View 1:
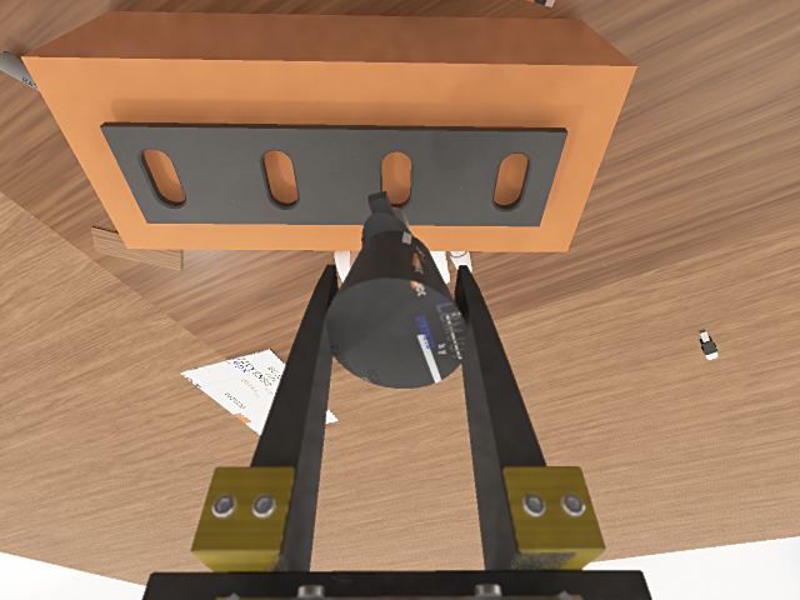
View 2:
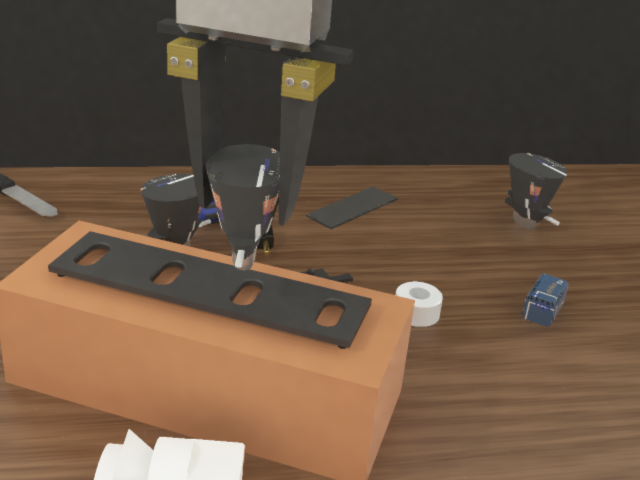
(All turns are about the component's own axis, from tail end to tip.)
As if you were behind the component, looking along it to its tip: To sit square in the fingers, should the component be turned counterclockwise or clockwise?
Clockwise

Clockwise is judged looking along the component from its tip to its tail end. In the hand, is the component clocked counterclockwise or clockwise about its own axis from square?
Clockwise

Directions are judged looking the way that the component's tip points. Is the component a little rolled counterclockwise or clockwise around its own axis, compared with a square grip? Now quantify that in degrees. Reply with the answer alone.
Counterclockwise, 16 deg
